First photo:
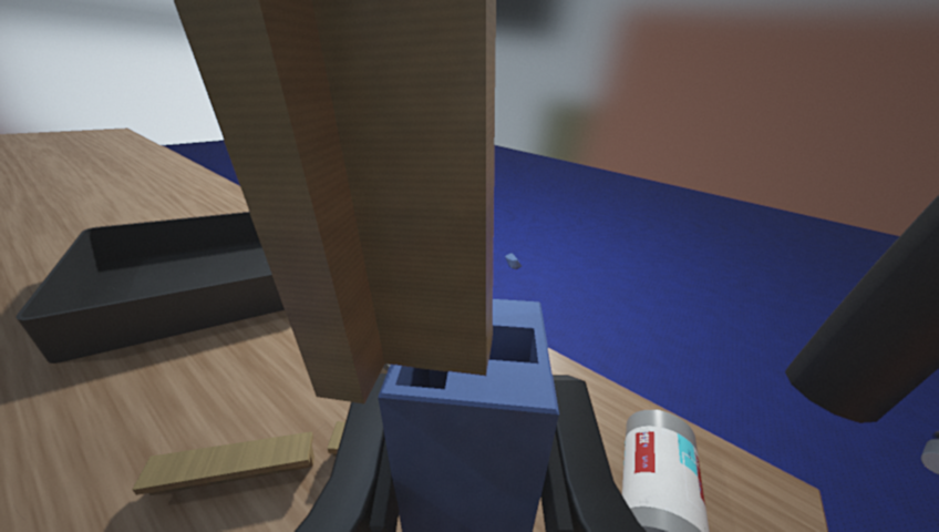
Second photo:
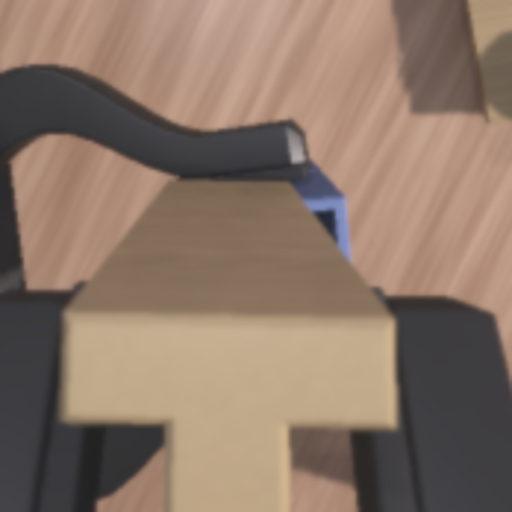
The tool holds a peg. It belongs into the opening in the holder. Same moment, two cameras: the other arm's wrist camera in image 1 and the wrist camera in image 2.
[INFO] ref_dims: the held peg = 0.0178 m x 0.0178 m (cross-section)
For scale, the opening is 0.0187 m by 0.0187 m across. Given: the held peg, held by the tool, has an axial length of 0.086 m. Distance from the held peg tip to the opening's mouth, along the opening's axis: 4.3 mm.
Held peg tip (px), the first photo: (419, 350)
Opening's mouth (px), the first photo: (473, 339)
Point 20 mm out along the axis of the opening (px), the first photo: (476, 214)
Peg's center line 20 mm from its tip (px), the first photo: (400, 198)
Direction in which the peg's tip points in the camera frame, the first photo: [0.04, 0.88, 0.48]
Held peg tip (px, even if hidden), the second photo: (228, 242)
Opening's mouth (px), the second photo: (278, 276)
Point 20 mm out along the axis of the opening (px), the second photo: (287, 312)
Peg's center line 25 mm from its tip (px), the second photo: (228, 274)
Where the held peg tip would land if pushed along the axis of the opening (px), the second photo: (228, 236)
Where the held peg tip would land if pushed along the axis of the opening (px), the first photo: (421, 374)

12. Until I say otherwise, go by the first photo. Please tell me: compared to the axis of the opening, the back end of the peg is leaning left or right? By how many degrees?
2° left

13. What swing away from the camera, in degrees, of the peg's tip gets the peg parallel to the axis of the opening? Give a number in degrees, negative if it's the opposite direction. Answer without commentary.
0

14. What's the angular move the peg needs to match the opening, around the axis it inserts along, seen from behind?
5 degrees counterclockwise

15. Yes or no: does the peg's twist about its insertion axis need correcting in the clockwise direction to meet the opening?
No

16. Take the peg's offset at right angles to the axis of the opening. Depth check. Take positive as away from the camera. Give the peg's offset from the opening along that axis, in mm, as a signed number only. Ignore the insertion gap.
-6.1

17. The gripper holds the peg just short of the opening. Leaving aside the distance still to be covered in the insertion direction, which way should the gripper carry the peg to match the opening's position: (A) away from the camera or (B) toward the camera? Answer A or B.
A
